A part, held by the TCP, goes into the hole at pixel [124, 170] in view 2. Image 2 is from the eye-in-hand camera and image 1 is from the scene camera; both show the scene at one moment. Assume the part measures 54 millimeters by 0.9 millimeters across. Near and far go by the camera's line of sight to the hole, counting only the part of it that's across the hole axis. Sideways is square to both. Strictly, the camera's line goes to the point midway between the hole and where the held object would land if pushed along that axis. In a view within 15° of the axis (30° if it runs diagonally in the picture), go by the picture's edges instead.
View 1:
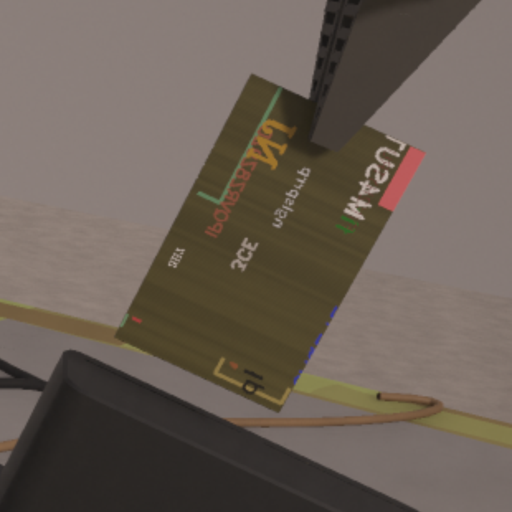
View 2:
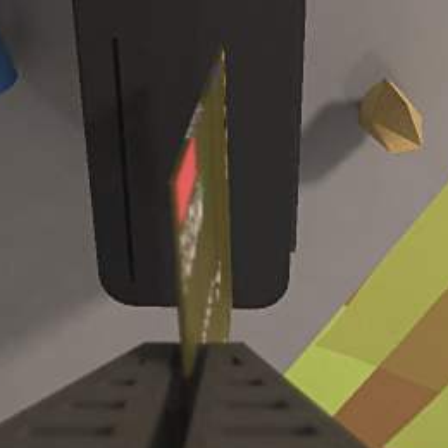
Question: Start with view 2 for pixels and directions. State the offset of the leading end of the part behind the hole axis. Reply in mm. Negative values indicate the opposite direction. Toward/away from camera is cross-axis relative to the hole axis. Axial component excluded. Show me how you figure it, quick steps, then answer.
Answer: View 2: tip at [226, 187], hole at [124, 170]
View 1: tip at [196, 375], hole at [161, 395]
Let g be the gap along the axis, d the offset away from view 2's camera, and s the offset to the right in view 2
s ≈ 21.6 mm
In view 2 it looks -7.8 mm out along the axis: 0.32 g + 0.93 d - 0.16 s = -7.8
In view 1 it looks 10.1 mm out along the axis: 0.98 g + 0.04 d - 0.22 s = 10.1
Solving: g = 15.6 mm, d = -10.0 mm
Answer: -10.0
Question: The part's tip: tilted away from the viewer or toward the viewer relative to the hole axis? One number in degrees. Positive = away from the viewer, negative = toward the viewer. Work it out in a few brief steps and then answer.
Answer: Tip at [226, 187]
50 mm back along its center line: [209, 285]
If it were straight, that would be at [210, 285]
The difference has a component of 0.4 px away from the viewer
At about 5.91 px/mm, that's 0.4 / 5.91 = 0.1 mm
Its tail end leans asin(0.1 / 50) = 0° that way
Answer: 0
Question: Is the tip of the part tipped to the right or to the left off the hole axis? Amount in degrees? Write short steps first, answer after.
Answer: Tip at [226, 187]
50 mm back along its center line: [209, 285]
If it were straight, that would be at [210, 285]
The difference has a component of 0.9 px to the left
At about 6.44 px/mm, that's 0.9 / 6.44 = 0.1 mm
Its tail end leans asin(0.1 / 50) = 0° that way
Answer: 0°
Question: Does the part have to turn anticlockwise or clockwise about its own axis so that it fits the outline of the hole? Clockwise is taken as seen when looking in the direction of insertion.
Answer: Clockwise
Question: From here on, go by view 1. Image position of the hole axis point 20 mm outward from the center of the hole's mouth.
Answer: [191, 340]
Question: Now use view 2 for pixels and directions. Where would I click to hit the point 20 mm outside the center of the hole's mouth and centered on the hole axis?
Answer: [108, 198]
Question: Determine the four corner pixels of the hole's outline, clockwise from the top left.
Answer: [112, 43], [117, 44], [134, 278], [129, 278]
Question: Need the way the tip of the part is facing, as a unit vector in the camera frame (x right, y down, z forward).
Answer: [0.00, -0.54, 0.84]
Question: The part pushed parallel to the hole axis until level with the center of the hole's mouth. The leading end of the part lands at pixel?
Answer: [230, 166]
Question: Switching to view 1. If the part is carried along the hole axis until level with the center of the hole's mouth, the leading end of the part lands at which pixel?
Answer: [171, 419]
